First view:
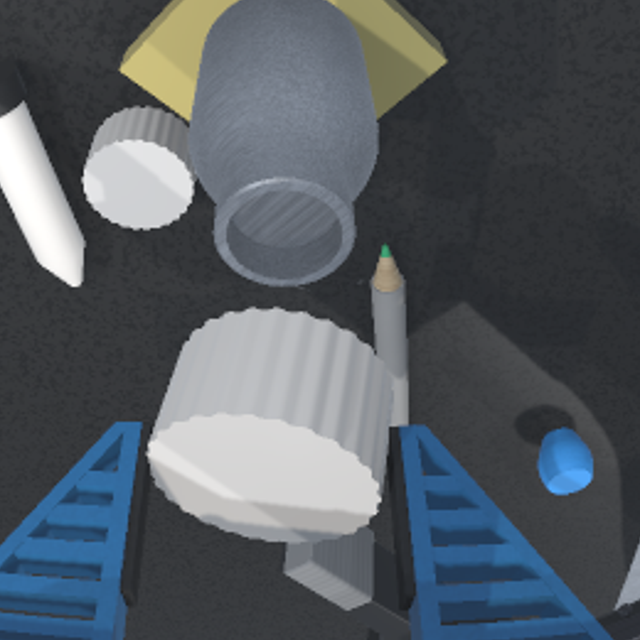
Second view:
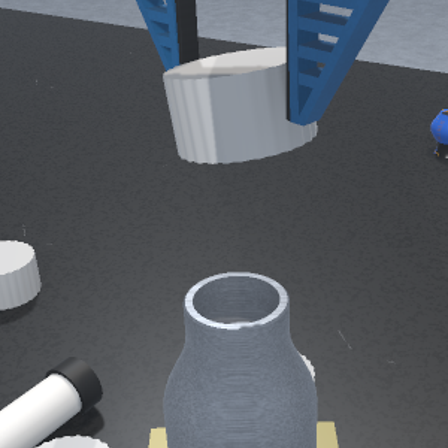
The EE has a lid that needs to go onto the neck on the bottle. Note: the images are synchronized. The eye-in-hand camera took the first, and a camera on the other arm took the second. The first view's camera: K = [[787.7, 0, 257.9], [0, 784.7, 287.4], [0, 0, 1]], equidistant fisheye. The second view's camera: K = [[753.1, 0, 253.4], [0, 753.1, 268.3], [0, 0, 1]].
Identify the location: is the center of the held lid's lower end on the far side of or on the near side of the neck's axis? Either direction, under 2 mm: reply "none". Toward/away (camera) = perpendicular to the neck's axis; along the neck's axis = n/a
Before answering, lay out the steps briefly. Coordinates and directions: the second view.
The second view: leading end at (247, 141), neck at (236, 298)
The first view: leading end at (285, 384), neck at (284, 236)
Let g be the gap along the axis, d the offset away from the second view's camera, and s the offset to the right in the second view
s ≈ 4.3 mm
In the second view it looks 38.3 mm out along the axis: 0.83 g + 0.55 d - 0.01 s = 38.3
In the first view it looks 23.2 mm out along the axis: 0.64 g - 0.53 d - 0.55 s = 23.2
Solving: g = 43.4 mm, d = 4.2 mm
Final answer: Far side

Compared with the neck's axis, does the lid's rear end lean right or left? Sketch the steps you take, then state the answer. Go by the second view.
Leading end at (247, 141)
10 mm back along its center line: (241, 100)
If it were straight, that would be at (246, 101)
The difference has a component of 5.4 px left
At about 4.2 px/mm, that's 5.4 / 4.2 = 1.3 mm
Its rear end leans asin(1.3 / 10) = 7° that way, so its leading end points right
Final answer: Left

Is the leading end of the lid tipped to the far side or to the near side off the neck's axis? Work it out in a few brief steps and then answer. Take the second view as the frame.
Leading end at (247, 141)
10 mm back along its center line: (241, 100)
If it were straight, that would be at (246, 101)
The difference has a component of 1.7 px to the far side
At about 1.38 px/mm, that's 1.7 / 1.38 = 1.2 mm
Its rear end leans asin(1.2 / 10) = 7° that way, so its leading end points to the near side
Final answer: Near side
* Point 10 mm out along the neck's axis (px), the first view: (284, 270)
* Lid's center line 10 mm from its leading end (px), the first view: (273, 435)
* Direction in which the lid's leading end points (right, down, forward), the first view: [0.20, -0.69, 0.70]
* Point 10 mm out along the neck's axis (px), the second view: (235, 267)
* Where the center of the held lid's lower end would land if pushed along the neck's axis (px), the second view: (251, 290)
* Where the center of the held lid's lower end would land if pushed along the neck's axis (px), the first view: (284, 213)

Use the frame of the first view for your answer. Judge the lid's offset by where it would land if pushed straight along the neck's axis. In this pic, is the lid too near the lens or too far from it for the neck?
Too near

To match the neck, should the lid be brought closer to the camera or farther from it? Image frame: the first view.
Farther
